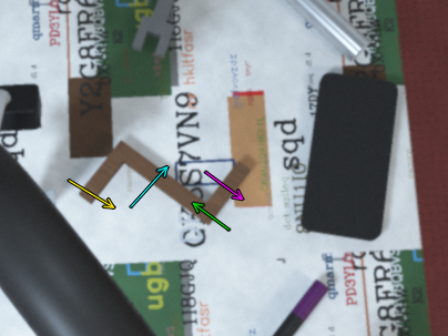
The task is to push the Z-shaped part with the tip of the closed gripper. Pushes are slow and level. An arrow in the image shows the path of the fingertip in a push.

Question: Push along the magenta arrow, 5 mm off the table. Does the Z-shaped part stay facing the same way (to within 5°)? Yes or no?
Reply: No
